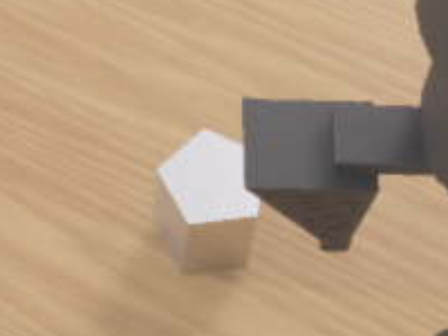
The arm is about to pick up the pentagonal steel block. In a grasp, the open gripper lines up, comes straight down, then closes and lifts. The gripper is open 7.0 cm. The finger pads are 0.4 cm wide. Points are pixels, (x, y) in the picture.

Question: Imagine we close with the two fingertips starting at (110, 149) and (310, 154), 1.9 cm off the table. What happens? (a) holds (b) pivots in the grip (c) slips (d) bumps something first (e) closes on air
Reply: c
